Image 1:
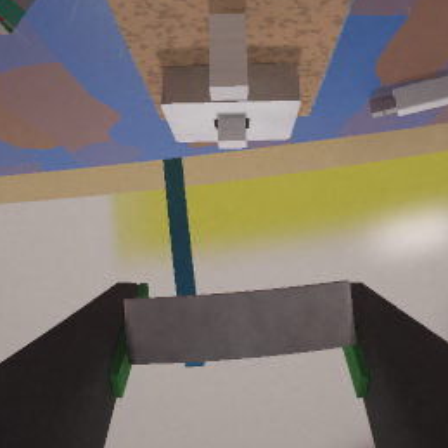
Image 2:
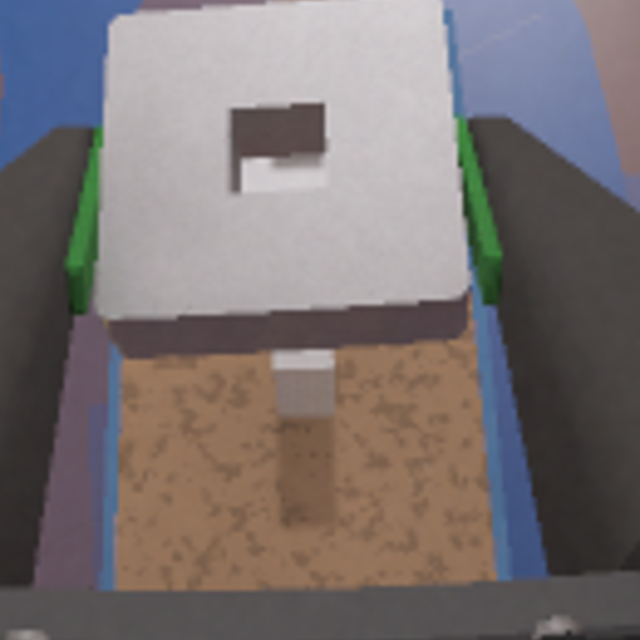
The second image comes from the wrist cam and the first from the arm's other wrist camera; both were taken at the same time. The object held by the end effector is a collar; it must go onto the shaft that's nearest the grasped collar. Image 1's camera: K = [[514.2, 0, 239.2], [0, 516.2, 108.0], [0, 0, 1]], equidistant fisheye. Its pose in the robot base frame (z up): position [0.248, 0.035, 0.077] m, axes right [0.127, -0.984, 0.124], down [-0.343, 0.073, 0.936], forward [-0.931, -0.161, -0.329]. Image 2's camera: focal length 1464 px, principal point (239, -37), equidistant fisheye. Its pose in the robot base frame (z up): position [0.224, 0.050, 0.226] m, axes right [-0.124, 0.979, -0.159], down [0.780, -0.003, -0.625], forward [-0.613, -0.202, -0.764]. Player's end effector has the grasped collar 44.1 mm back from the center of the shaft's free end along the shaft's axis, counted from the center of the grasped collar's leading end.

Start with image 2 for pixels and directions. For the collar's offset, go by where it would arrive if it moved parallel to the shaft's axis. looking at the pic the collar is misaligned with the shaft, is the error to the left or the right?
to the left
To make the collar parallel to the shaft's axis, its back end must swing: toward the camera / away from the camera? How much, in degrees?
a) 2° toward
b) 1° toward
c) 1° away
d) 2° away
d
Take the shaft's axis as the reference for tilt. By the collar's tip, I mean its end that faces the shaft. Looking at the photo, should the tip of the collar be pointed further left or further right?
It should be pointed further left.
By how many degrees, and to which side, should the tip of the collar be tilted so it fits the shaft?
4° to the left
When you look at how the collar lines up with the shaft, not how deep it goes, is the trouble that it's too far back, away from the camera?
No
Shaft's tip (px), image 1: (229, 93)
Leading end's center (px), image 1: (237, 292)
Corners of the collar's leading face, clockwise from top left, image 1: (121, 298), (351, 279), (317, 285), (157, 299)
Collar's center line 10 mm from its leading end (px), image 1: (241, 340)
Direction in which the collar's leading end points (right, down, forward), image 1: [-0.09, -0.93, 0.36]
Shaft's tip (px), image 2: (302, 341)
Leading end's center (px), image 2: (287, 196)
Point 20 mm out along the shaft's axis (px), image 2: (299, 279)
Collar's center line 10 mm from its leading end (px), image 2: (278, 154)
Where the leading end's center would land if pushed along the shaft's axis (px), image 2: (297, 350)
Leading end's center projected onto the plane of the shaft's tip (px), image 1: (232, 91)
